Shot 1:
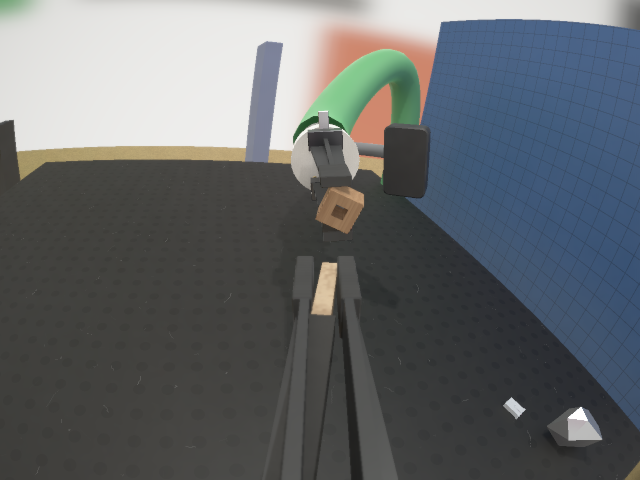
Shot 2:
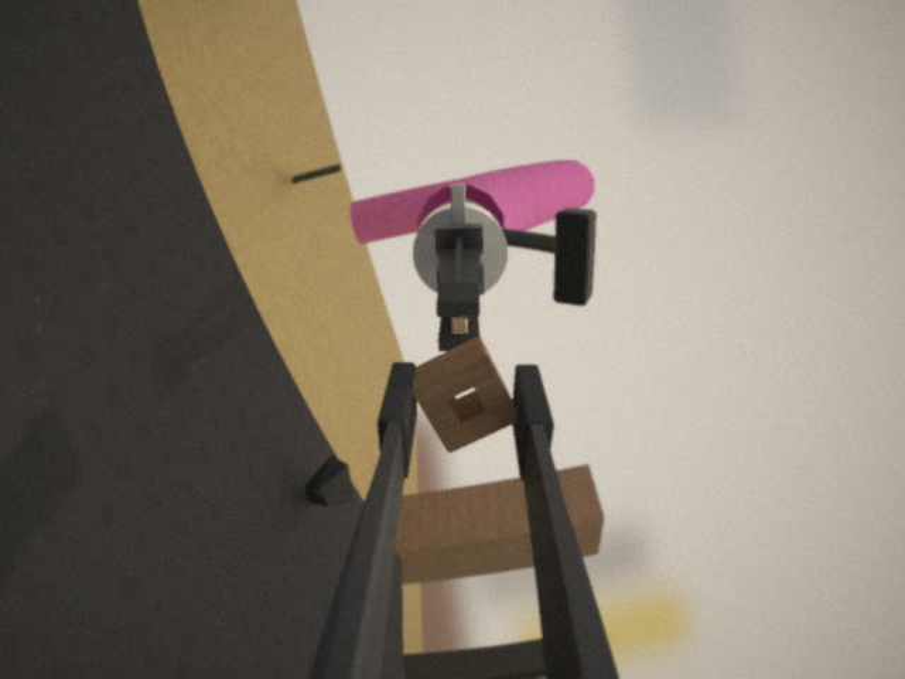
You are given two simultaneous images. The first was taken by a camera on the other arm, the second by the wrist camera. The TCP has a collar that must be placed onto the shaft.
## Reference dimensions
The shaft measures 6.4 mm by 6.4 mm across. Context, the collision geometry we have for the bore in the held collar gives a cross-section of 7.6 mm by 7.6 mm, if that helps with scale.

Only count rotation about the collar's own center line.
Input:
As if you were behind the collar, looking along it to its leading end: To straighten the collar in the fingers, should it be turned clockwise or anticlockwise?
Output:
Clockwise
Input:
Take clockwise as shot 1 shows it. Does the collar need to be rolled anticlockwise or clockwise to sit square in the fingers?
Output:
Anticlockwise
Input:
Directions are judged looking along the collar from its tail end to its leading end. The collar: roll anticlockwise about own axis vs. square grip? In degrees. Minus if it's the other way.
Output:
+27
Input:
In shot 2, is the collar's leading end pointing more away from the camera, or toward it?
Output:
Away
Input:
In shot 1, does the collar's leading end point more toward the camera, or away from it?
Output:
Toward
